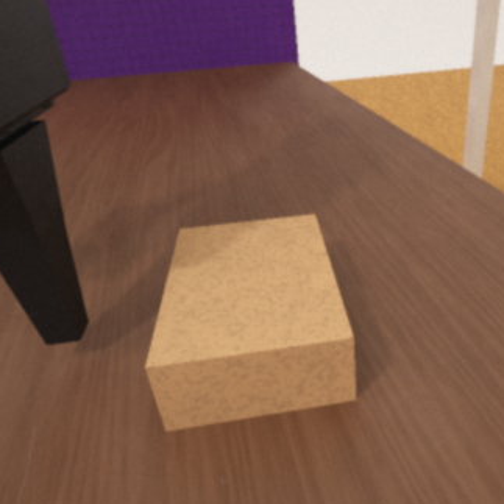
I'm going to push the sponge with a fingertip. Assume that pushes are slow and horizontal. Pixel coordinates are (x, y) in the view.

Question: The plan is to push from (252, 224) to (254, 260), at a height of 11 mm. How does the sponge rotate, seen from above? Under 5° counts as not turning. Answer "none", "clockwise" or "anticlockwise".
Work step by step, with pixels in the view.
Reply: In the view, it goes mostly down.
The center of mass is at (254, 301). Projected to the push's height, it's at (255, 307).
The push's line passes through the center of mass.
Pushing down, through the center of mass, slides it with almost no turn.
Answer: none
